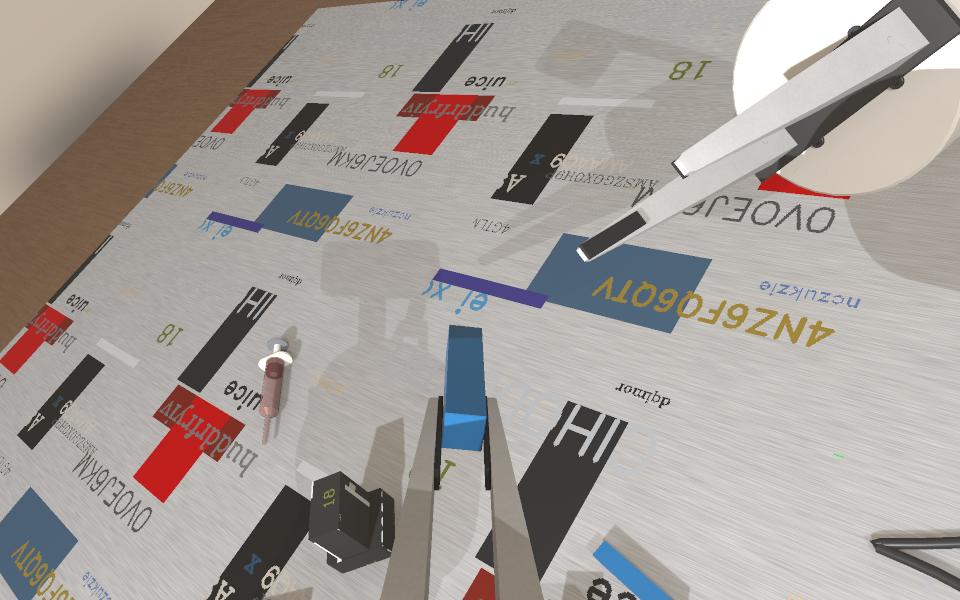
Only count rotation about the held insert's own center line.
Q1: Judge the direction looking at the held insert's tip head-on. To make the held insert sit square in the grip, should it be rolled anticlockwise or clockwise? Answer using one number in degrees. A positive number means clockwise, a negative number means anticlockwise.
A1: 6
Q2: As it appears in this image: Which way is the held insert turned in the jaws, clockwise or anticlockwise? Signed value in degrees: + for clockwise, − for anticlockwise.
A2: 6
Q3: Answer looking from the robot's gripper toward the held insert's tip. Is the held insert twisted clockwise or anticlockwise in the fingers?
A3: Clockwise
